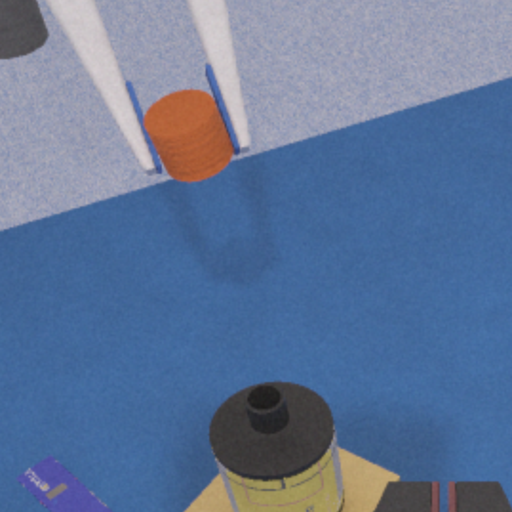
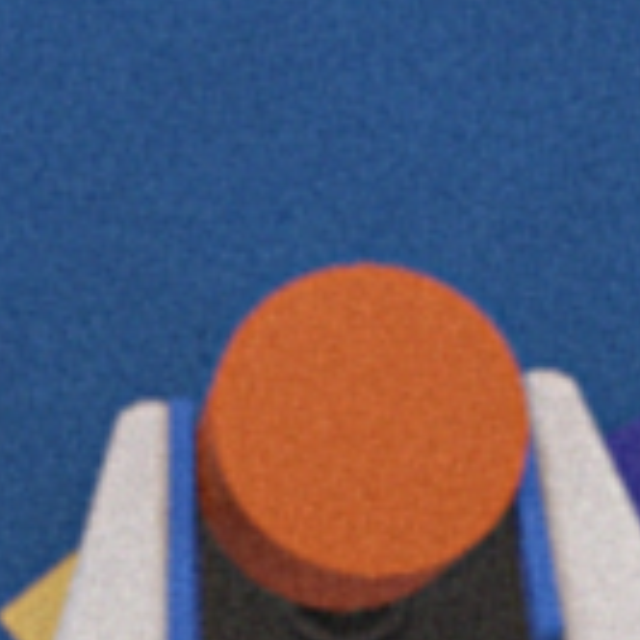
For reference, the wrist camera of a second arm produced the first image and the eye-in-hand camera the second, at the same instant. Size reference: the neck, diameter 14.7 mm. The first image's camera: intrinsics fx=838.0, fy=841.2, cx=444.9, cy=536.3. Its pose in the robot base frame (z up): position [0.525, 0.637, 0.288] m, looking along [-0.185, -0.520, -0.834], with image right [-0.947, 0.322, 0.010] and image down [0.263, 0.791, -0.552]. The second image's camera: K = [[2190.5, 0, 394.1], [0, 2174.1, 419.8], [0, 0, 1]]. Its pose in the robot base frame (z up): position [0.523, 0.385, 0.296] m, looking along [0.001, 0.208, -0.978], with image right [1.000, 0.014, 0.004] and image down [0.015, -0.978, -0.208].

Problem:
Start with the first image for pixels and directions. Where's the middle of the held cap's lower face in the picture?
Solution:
x=199, y=158
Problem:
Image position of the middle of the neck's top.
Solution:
x=264, y=397
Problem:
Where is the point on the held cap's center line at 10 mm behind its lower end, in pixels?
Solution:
x=185, y=125
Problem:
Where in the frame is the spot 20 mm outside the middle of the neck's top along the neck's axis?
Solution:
x=254, y=357
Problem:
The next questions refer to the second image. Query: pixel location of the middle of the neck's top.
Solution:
x=345, y=582
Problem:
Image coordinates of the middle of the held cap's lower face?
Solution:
x=339, y=465
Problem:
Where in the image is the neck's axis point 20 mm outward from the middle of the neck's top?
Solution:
x=342, y=554
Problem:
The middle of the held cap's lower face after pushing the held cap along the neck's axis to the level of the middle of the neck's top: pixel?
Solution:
x=357, y=623
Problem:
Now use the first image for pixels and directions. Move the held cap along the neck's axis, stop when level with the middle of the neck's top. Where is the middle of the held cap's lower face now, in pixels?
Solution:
x=258, y=389
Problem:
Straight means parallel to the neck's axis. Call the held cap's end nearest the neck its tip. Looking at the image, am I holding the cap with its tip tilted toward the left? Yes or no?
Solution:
No
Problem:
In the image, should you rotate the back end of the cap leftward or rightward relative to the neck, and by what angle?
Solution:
Rightward, 9.5°
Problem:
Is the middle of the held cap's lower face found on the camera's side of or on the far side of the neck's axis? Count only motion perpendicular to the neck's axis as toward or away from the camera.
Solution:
Far side
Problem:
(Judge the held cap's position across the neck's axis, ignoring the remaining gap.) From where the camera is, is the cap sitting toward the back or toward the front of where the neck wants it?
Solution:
back
